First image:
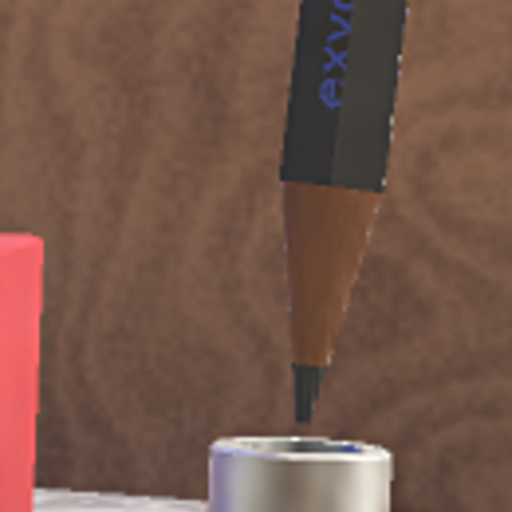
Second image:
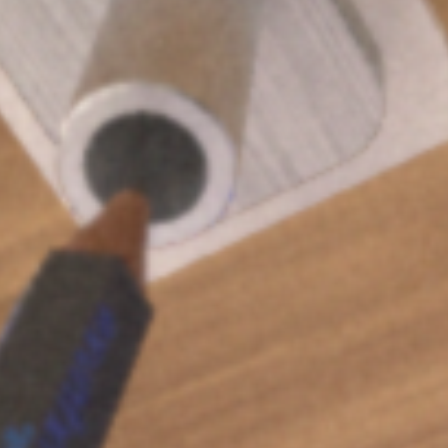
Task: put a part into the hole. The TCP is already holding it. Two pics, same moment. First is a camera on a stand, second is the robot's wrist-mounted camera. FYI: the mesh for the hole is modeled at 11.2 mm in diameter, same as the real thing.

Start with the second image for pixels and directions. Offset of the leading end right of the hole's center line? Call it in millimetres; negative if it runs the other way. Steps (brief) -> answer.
Leading end at [143, 180], hole at [145, 169]
Gap along the axis ≈ 2.0 mm
Pushed straight in, it lands at [145, 169]
Its miss has a component of 0.2 px right
Scale that way ≈ 11.51 px/mm
Offset = 0.2 / 11.51 = 0.0 mm
Answer: 0.0

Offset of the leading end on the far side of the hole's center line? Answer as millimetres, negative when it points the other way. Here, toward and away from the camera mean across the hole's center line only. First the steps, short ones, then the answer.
The second image: leading end at [143, 180], hole at [145, 169]
The first image: leading end at [302, 423], hole at [301, 446]
Let g be the gap along the axis, d the offset away from the second image's camera, and s the offset to the right in the second image
s ≈ 0.0 mm
In the second image it looks 1.0 mm out along the axis: 0.46 g + 0.89 d = 1.0
In the first image it looks 2.0 mm out along the axis: 1.0 g + 0.09 d - 0.03 s = 2.0
Solving: g = 2.0 mm, d = 0.1 mm
Answer: 0.1

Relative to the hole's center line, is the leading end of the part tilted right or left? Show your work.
Leading end at [143, 180]
30 mm back along its center line: [57, 369]
If it were straight, that would be at [94, 369]
The difference has a component of 35.7 px left
At about 14.2 px/mm, that's 35.7 / 14.2 = 2.5 mm
Its tail end leans asin(2.5 / 30) = 5° that way, so its leading end points right
Answer: right

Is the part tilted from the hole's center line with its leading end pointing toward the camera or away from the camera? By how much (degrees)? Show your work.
If it were straight, the part would be seen about 27° from end-on
It's seen about 29° from end-on
Its tail end leans 29 - 27 = 2° away from the camera, so its leading end points toward the camera
Answer: toward, 2 degrees

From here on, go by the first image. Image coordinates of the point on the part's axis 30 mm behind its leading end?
[344, 82]

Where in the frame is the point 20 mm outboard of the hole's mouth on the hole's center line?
[313, 219]

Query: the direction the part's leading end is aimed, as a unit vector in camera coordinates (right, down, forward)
[-0.12, 0.98, 0.14]

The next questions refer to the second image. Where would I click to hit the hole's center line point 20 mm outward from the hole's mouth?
[116, 283]

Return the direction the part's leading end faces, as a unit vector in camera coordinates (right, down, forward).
[0.11, -0.52, 0.85]

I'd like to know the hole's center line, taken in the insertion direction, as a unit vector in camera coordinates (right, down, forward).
[0.02, -0.52, 0.85]

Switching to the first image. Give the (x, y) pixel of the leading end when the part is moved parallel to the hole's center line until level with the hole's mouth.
[301, 446]
